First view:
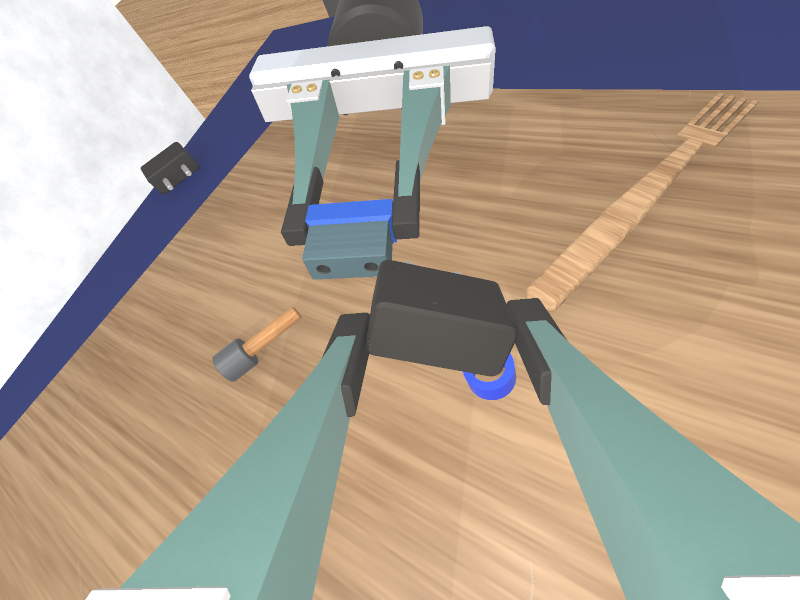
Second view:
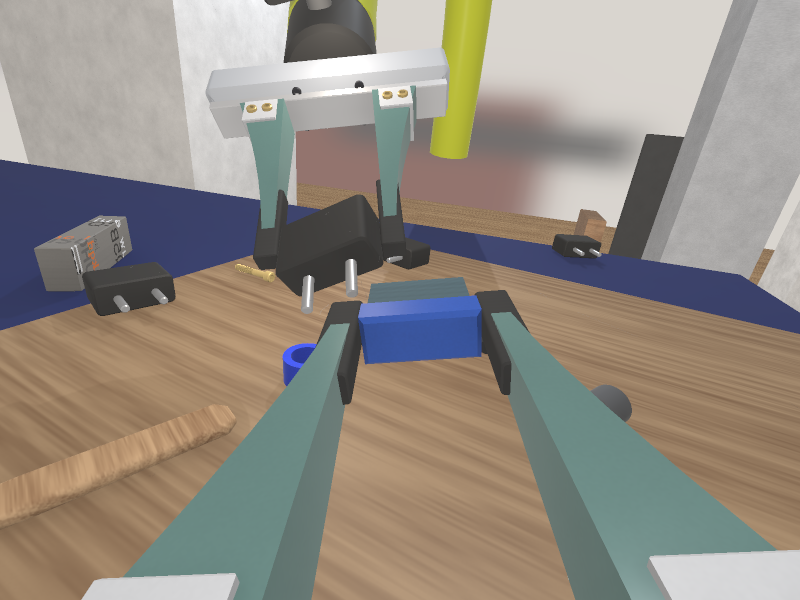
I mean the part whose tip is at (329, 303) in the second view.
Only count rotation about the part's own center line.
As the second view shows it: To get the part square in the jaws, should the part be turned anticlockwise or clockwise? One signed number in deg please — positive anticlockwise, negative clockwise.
-19

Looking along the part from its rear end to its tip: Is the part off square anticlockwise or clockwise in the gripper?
Clockwise

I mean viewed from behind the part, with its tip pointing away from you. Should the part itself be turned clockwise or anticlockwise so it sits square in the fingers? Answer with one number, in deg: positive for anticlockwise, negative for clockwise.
19

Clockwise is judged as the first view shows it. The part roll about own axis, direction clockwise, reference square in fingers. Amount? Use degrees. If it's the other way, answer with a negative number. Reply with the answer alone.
19
